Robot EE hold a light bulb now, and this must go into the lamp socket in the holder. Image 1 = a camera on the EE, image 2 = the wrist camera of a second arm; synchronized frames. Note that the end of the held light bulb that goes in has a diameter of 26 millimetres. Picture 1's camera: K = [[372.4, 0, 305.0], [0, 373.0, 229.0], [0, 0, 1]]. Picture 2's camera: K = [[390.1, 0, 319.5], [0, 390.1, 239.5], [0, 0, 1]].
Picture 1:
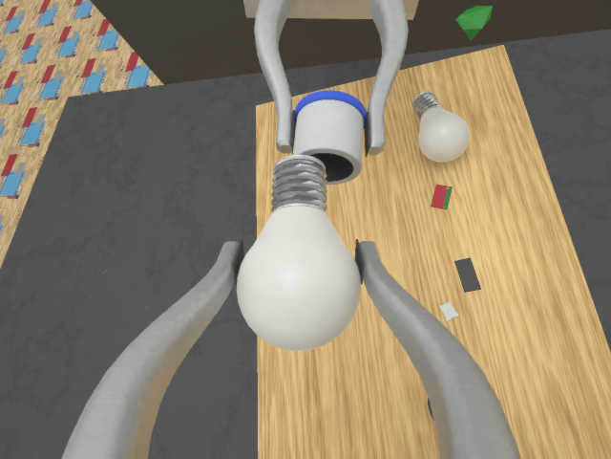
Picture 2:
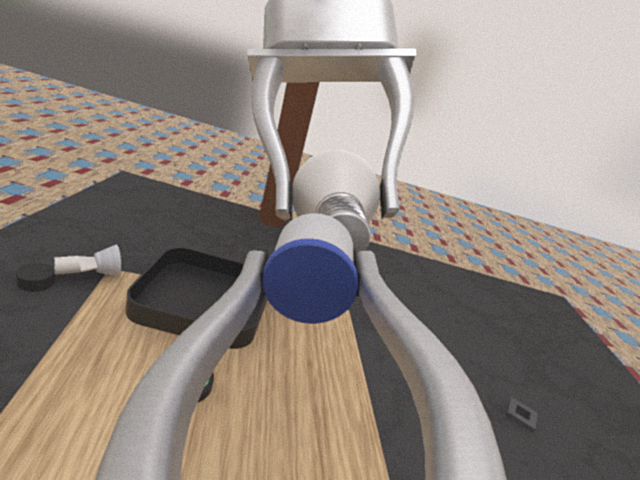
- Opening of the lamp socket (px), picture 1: [326, 168]
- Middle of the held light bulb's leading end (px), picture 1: [299, 168]
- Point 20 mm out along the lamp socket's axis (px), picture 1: [323, 205]
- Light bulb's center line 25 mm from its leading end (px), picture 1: [299, 216]
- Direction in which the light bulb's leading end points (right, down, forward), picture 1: [0.00, -0.93, 0.37]
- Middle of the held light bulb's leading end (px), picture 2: [343, 238]
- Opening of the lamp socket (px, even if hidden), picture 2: [315, 247]
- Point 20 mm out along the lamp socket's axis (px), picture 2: [318, 228]
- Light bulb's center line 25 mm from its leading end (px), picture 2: [339, 216]
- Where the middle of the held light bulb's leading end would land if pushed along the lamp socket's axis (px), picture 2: [343, 241]
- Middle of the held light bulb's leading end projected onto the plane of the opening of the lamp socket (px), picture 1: [300, 162]

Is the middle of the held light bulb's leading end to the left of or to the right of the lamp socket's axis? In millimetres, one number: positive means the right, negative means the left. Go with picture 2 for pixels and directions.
12.4

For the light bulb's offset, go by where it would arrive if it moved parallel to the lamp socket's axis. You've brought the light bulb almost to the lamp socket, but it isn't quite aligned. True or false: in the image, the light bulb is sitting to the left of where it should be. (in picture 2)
False

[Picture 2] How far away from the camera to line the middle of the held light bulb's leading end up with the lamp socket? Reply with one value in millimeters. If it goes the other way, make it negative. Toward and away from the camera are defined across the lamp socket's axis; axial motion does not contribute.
4.5

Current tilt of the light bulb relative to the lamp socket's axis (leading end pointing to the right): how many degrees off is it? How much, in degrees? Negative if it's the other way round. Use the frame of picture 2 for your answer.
5.3
